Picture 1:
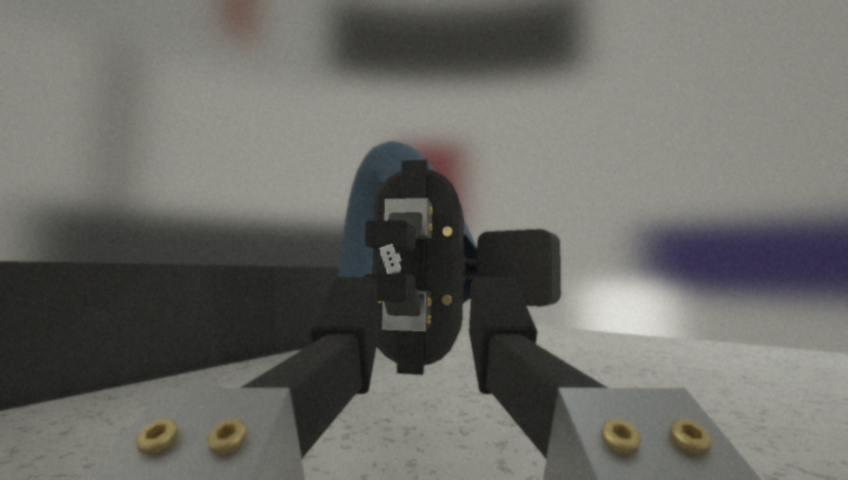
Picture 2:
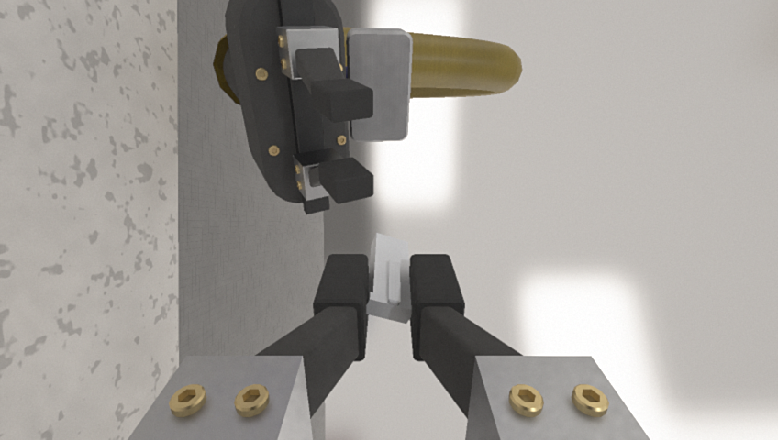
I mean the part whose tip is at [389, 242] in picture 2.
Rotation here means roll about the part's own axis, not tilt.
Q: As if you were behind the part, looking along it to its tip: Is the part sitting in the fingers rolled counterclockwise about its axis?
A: no
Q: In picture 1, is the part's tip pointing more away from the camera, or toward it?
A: toward
